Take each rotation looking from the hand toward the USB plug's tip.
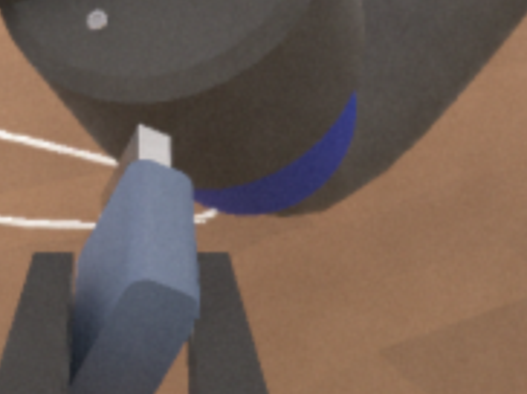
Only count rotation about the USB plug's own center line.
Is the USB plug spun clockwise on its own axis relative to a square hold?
Yes

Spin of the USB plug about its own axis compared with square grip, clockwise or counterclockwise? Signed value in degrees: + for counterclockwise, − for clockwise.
-25
